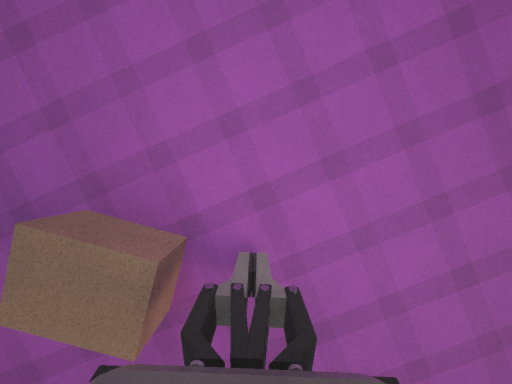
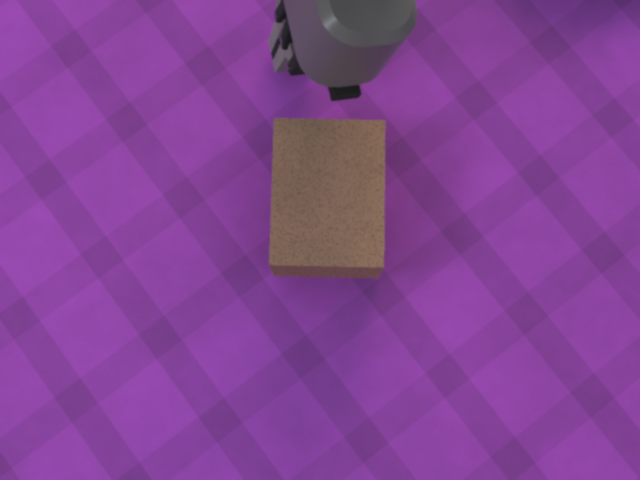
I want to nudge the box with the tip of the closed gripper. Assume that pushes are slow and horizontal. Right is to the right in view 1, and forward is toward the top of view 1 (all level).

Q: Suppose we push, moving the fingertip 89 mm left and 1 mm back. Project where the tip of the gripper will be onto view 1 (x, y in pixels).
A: [130, 264]

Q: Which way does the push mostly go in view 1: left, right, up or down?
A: left

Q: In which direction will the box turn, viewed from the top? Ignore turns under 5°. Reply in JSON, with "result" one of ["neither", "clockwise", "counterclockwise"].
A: {"result": "neither"}
